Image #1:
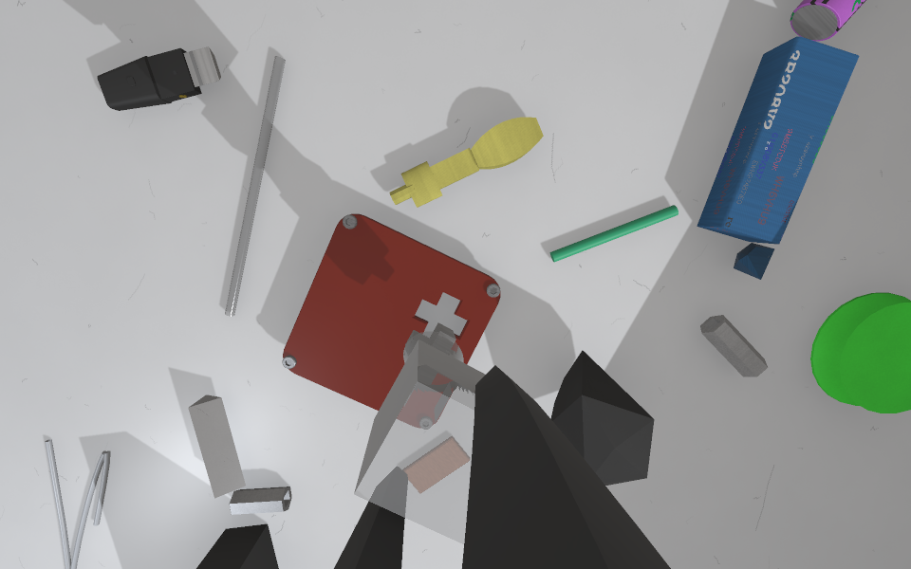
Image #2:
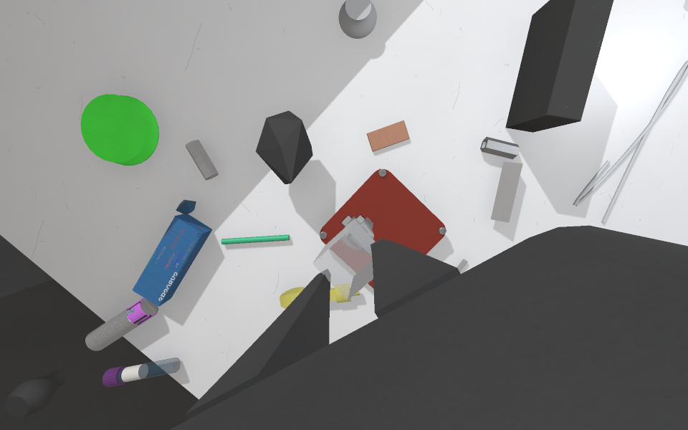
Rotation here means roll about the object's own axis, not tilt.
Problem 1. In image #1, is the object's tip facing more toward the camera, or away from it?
away
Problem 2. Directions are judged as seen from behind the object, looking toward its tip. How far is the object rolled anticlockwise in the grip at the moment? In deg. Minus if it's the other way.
13
